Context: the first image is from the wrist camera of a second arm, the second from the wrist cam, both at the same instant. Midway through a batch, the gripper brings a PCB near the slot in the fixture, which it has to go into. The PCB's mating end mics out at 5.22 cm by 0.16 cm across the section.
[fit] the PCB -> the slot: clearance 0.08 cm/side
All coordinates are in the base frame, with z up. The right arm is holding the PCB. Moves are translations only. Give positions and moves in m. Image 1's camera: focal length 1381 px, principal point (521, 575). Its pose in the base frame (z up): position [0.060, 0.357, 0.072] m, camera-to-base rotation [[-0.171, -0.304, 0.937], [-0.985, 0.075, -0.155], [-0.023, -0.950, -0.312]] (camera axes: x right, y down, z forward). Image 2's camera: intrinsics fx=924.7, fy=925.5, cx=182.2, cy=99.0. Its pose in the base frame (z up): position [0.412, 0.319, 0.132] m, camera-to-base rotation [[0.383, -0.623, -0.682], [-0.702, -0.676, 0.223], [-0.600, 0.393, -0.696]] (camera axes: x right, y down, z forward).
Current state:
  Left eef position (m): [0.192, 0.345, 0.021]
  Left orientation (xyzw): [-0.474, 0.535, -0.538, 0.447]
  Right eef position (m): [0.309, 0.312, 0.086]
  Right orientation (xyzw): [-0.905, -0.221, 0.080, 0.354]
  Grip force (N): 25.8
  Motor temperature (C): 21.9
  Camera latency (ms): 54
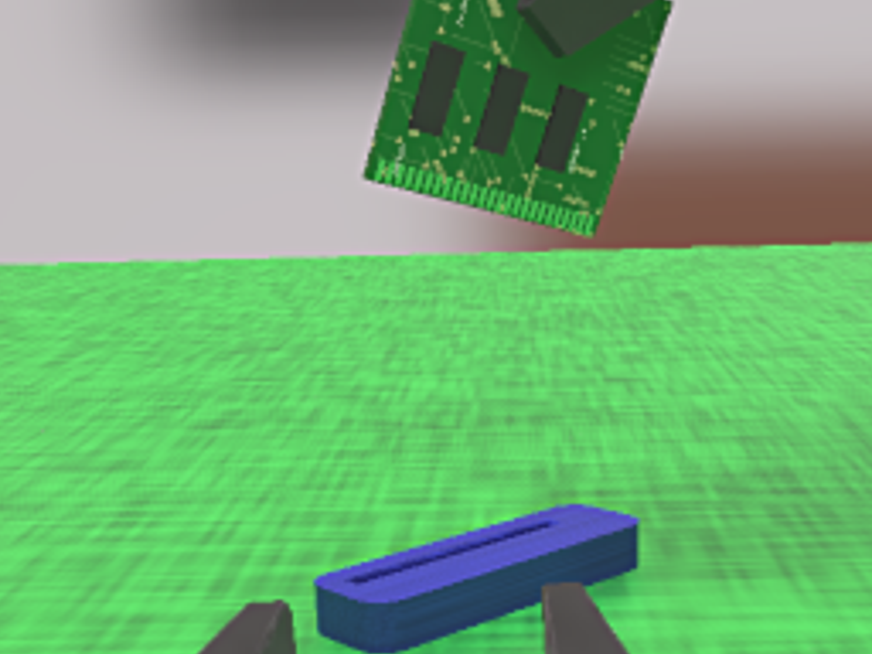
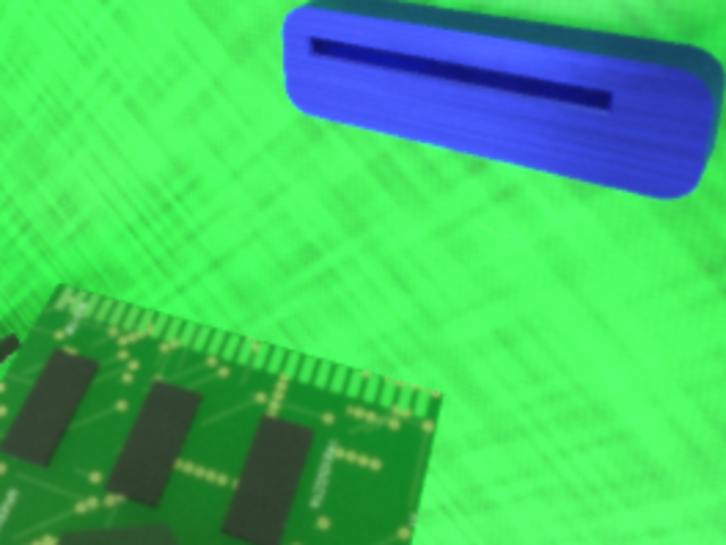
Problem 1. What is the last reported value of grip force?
25.8 N
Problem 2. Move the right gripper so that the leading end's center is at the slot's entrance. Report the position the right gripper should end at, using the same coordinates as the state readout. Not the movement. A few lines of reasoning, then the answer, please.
Now at [0.309, 0.312, 0.086]
Move by [0.008, 0.006, -0.066]
x: 0.309 + 0.008 = 0.317
y: 0.312 + 0.006 = 0.318
z: 0.086 - 0.066 = 0.020
Answer: [0.317, 0.318, 0.020]
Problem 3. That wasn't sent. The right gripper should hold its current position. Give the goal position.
[0.309, 0.312, 0.086]
